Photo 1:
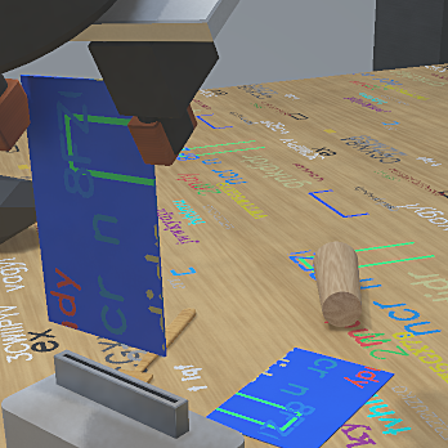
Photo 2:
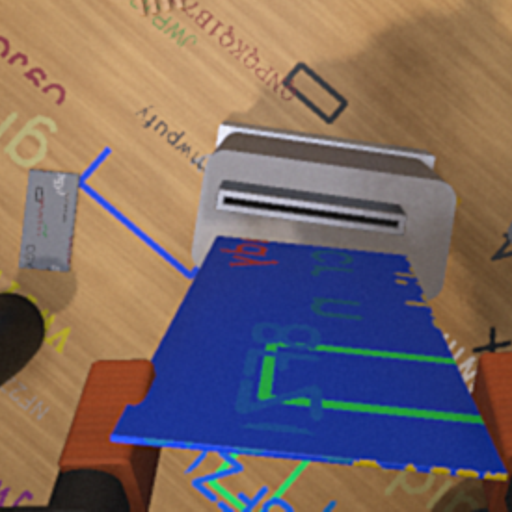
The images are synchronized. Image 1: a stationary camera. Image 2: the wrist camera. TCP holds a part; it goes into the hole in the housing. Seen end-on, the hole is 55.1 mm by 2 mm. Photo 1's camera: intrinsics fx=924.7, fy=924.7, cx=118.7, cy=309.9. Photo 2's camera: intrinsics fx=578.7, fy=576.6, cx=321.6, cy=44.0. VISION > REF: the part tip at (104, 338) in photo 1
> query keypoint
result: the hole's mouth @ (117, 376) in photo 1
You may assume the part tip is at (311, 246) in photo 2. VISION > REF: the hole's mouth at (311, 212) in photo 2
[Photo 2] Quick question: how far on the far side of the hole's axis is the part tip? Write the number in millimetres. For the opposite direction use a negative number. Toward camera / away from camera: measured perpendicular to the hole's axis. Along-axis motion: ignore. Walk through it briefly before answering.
Photo 2: tip at (311, 246), hole at (311, 212)
Photo 1: tip at (104, 338), hole at (117, 376)
Let g be the gap along the axis, d the offset away from photo 2's camera, and s the offset to the right in photo 2
s ≈ -1.0 mm
In photo 2 it looks 9.2 mm out along the axis: 0.28 g + 0.96 d + 0.01 s = 9.2
In photo 1 it looks 13.1 mm out along the axis: 0.88 g - 0.4 d - 0.26 s = 13.1
Solving: g = 16.7 mm, d = 4.7 mm
Final answer: 4.7

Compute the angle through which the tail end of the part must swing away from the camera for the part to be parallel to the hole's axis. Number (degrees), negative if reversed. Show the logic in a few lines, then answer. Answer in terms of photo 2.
Tip at (311, 246)
50 mm back along its center line: (311, 331)
If it were straight, that would be at (319, 335)
The difference has a component of 4.8 px nearer to the camera
At about 5.04 px/mm, that's 4.8 / 5.04 = 1.0 mm
Its tail end leans asin(1.0 / 50) = 1° that way, so its tip points further from the camera
Final answer: 1

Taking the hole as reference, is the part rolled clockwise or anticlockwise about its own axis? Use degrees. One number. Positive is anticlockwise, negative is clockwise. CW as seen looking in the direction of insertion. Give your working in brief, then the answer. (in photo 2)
Across its tip, its midline runs from (221, 237) to (401, 255)
Matched to the hole, that would run from (222, 233) to (400, 259)
So it's rolled about 2° anticlockwise
Final answer: 2

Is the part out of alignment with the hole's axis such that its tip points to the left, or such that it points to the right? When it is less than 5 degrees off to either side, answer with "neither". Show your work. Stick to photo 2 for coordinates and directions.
Tip at (311, 246)
50 mm back along its center line: (311, 331)
If it were straight, that would be at (319, 335)
The difference has a component of 7.9 px to the left
At about 5.08 px/mm, that's 7.9 / 5.08 = 1.6 mm
Its tail end leans asin(1.6 / 50) = 2° that way, so its tip points to the right
Final answer: neither

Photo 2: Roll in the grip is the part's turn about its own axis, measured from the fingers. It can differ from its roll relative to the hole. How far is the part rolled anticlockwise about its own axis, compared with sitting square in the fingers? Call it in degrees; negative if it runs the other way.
-7
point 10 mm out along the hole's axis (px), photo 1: (115, 350)
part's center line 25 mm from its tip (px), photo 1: (98, 268)
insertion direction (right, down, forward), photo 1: [0.06, 0.91, 0.41]
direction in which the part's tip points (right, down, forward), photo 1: [0.08, 0.92, 0.38]
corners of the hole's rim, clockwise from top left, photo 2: (225, 197), (397, 221), (396, 227), (224, 203)
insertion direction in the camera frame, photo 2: [-0.05, 0.00, 1.00]
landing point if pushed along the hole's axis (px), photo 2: (310, 227)
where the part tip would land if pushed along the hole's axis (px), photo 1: (107, 381)
